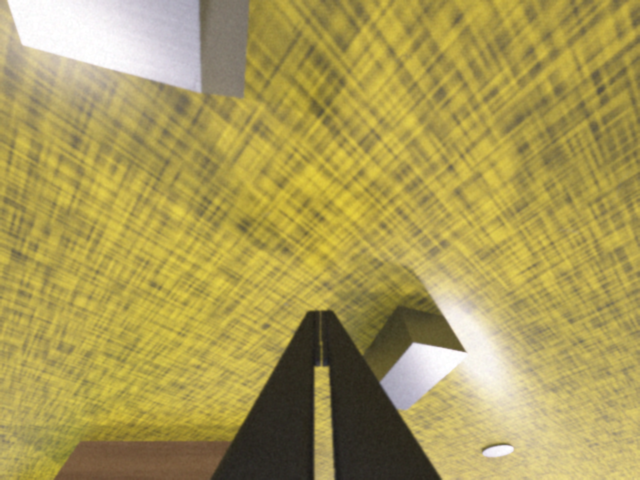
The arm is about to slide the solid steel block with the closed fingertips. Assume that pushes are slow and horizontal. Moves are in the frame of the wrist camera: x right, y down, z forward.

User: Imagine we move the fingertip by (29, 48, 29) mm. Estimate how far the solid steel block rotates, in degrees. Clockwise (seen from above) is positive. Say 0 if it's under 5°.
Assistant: -25
